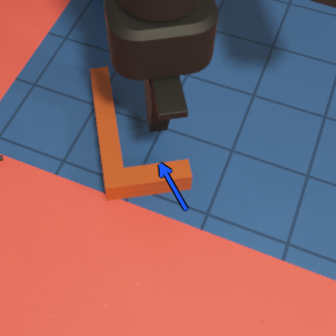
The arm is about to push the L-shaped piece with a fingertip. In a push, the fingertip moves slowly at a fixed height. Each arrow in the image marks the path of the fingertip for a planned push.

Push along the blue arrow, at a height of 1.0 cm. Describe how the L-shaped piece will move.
It slides, and turns counterclockwise by about 5° (seen from above).
